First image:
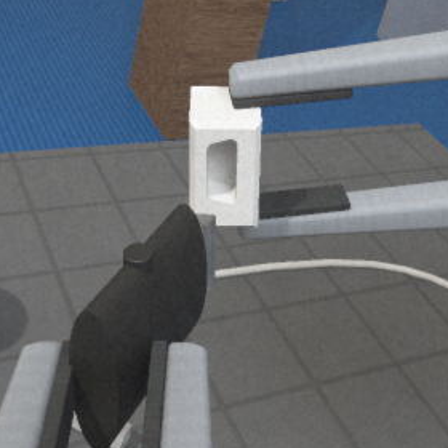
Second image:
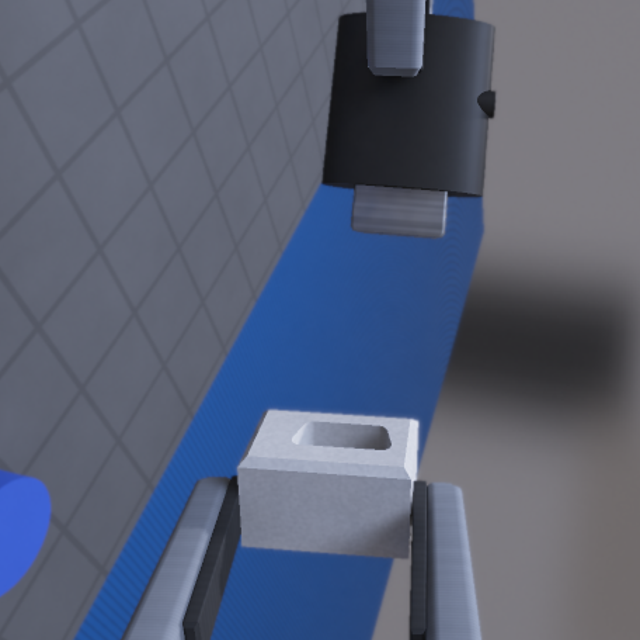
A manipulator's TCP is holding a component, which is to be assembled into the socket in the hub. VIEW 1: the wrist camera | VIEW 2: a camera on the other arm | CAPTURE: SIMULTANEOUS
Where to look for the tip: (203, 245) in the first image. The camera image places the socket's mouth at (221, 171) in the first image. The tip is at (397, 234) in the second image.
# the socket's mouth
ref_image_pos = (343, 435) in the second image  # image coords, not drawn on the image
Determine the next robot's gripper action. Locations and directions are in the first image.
Swing the component's tail end 25 deg to the right, pivoting on its tip. Move the component 3.2 mm to the right and 7.9 mm away from the viewer. Then push it straight in.
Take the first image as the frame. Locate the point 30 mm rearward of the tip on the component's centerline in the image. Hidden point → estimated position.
(107, 367)
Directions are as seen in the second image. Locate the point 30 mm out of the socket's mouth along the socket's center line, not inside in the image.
(342, 261)
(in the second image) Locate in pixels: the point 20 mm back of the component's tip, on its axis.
(409, 106)
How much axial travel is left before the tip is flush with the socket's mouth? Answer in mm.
33.5 mm
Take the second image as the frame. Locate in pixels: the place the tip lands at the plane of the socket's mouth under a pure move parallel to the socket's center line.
(394, 426)
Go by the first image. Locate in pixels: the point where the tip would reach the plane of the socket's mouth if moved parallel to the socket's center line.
(206, 139)
